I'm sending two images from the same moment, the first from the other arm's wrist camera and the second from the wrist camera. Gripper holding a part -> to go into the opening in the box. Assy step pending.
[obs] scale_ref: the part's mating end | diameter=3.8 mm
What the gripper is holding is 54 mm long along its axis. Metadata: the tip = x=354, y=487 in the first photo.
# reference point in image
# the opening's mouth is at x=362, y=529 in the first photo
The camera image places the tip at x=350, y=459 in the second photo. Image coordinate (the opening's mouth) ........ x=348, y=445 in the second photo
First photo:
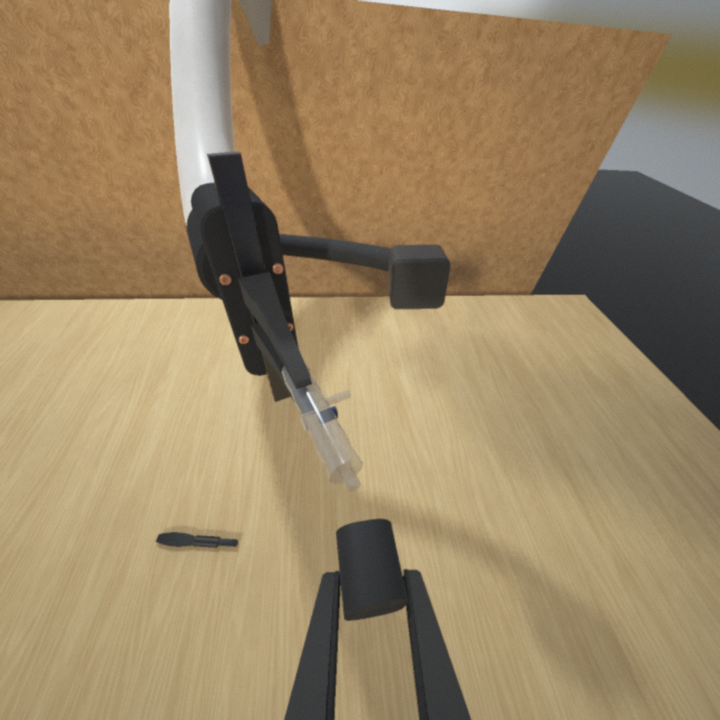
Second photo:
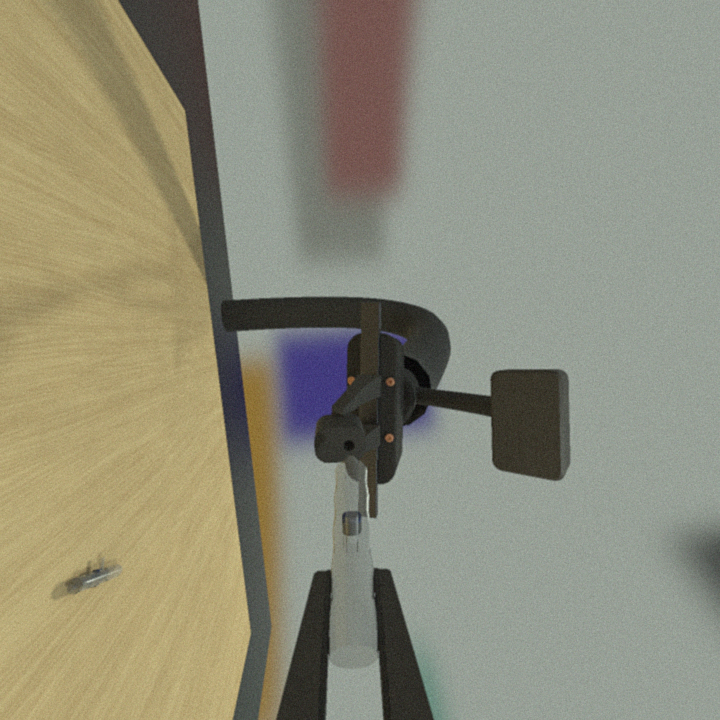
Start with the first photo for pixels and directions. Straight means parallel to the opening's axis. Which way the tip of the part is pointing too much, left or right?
It points too much to the right.
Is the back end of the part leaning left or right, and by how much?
Left, 18°
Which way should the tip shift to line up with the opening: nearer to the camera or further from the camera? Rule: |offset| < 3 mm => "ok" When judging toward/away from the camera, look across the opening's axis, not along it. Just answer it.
ok
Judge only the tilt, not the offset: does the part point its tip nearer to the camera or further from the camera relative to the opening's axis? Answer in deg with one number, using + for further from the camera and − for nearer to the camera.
-2
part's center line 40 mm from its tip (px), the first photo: x=306, y=392
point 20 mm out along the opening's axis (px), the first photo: x=351, y=457
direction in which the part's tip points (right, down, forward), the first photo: [0.45, 0.59, -0.67]
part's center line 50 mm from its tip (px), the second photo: x=353, y=634
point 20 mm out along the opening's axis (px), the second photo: x=352, y=471
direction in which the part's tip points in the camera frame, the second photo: [-0.04, -0.44, 0.90]
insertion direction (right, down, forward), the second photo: [-0.10, -0.15, 0.98]
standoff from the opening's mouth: 11.0 mm
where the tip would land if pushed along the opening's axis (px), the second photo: x=348, y=446
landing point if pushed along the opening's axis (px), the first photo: x=361, y=530
